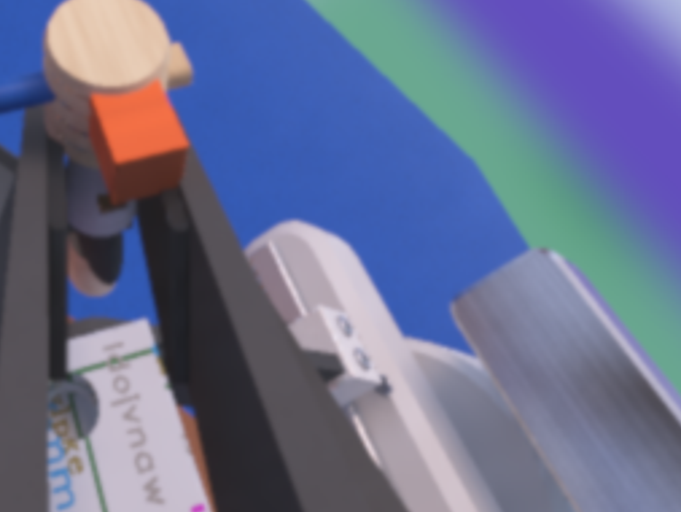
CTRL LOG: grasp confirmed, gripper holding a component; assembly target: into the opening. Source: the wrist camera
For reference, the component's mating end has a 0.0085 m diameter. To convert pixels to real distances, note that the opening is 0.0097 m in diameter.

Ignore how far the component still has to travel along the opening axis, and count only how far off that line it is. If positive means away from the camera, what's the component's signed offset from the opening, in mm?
+13 mm
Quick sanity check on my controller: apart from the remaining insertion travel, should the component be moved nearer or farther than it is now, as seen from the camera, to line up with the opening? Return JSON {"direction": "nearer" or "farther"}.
{"direction": "nearer"}
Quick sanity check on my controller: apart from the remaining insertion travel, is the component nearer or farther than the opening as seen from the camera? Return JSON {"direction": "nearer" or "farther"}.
{"direction": "farther"}
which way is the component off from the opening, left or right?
right
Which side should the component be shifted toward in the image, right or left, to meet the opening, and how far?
Left, 2 mm
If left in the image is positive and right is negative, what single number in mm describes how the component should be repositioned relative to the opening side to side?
+2 mm
